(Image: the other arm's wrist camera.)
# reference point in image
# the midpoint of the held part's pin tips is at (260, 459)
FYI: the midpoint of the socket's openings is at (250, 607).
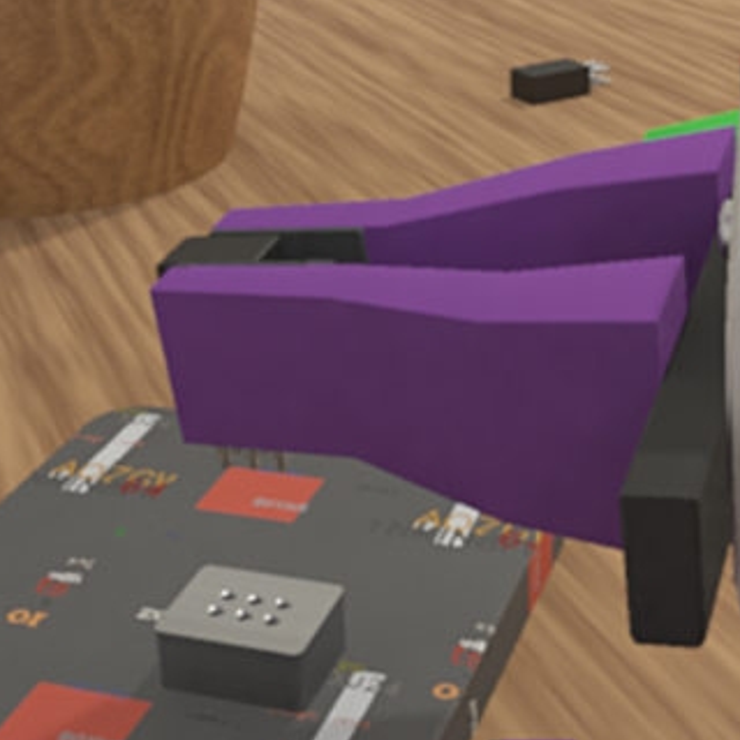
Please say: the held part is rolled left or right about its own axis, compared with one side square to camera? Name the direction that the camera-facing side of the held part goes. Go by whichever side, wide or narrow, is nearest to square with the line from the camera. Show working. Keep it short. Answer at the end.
Across its tip, its midline runs from (228, 458) to (291, 460)
Square to the camera, that would run from (226, 466) to (293, 452)
So it's rolled about 27° left
=> left

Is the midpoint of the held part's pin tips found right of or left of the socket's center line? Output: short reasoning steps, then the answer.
Tip at (260, 459), socket at (250, 607)
Gap along the axis ≈ 16.4 mm
Pushed straight in, it lands at (269, 580)
Its miss has a component of 21.6 px right
Scale that way ≈ 8.43 px/mm
Offset = 21.6 / 8.43 = 2.6 mm
=> right

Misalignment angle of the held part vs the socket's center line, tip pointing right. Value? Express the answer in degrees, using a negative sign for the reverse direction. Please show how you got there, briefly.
Tip at (260, 459)
20 mm back along its center line: (228, 301)
If it were straight, that would be at (247, 298)
The difference has a component of 19.3 px left
At about 9.13 px/mm, that's 19.3 / 9.13 = 2.1 mm
Its upper end leans asin(2.1 / 20) = 6° that way, so its tip points right
=> 6

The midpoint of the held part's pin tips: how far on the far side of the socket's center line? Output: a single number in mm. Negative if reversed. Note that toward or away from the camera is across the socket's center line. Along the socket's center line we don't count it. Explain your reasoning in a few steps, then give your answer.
Tip at (260, 459), socket at (250, 607)
Gap along the axis ≈ 16.4 mm
Pushed straight in, it lands at (269, 580)
Its miss has a component of 25.7 px away from the camera
Scale that way ≈ 4.48 px/mm
Offset = 25.7 / 4.48 = 5.7 mm
=> 5.7

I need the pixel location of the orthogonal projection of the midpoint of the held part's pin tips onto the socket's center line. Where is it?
(239, 484)

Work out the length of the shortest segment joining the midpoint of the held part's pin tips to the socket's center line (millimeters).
6.3
